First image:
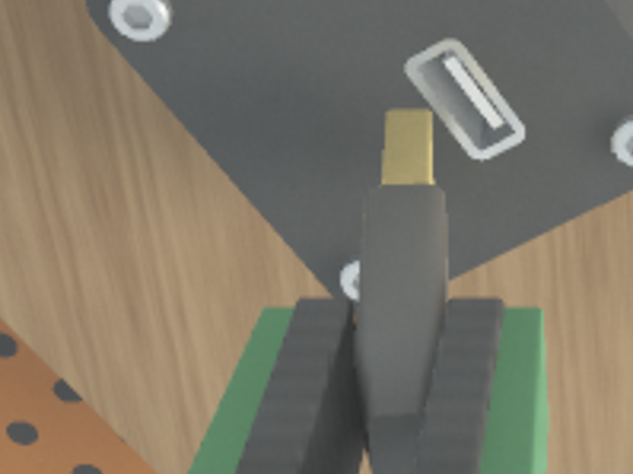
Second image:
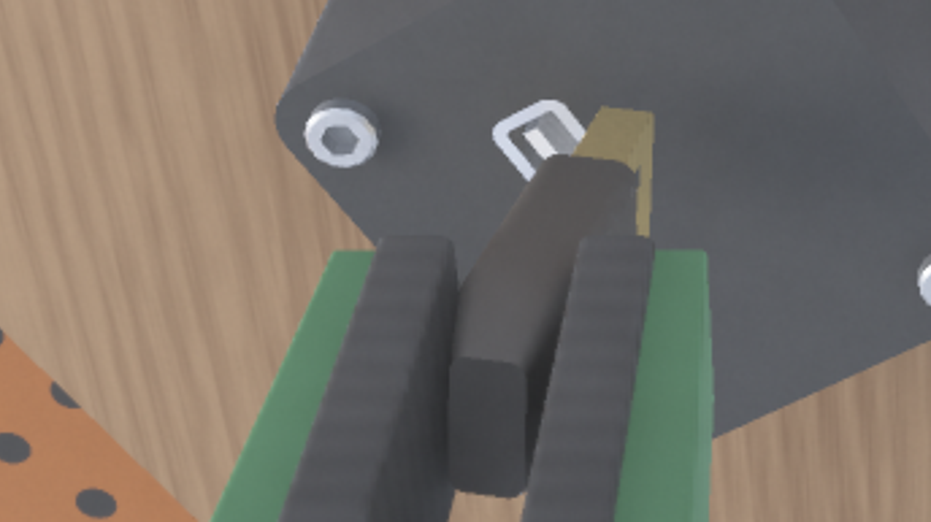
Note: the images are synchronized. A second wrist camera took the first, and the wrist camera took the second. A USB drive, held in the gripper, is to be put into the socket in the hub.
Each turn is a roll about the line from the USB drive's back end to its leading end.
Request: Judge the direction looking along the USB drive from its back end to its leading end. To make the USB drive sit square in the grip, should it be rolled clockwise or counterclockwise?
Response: counterclockwise
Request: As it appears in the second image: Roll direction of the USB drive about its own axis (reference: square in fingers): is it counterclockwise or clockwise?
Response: clockwise
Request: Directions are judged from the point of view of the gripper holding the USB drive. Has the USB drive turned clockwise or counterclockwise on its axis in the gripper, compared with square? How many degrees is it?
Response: clockwise, 4 deg
